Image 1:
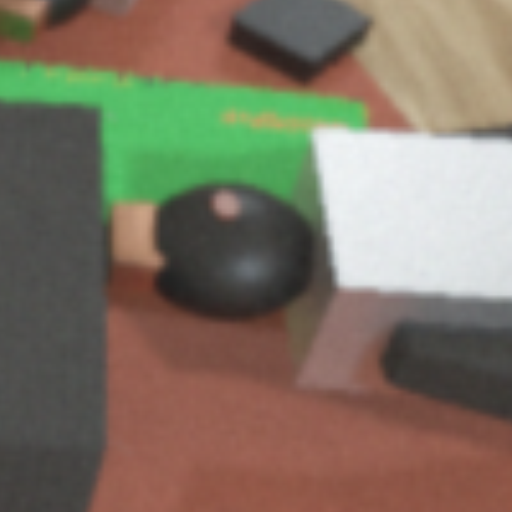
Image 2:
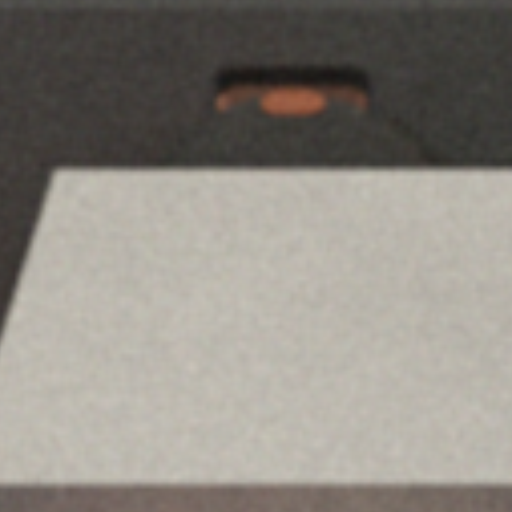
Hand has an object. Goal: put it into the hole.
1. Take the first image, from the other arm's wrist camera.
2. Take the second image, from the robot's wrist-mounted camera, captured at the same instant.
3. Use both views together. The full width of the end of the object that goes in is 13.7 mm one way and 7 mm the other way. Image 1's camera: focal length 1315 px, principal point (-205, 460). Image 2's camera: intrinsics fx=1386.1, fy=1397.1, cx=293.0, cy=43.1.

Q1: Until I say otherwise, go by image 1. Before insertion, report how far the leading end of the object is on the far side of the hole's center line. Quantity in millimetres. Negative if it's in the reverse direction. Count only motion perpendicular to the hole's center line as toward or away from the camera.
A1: -0.1

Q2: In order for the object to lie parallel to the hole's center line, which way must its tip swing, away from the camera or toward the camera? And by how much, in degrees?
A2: 0.0 degrees
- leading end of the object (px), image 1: (108, 243)
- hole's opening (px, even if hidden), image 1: (93, 242)
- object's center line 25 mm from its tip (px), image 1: (273, 255)
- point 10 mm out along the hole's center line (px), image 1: (158, 247)
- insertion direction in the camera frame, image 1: [-0.99, -0.09, 0.09]
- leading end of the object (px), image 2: (293, 120)
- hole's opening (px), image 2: (293, 110)
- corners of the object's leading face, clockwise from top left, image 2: (222, 87), (364, 87), (362, 152), (224, 152)
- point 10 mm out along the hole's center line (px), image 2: (293, 161)
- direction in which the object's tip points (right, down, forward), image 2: [0.00, -0.40, 0.92]
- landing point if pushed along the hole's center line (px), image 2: (293, 108)
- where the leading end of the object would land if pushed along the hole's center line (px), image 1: (93, 242)
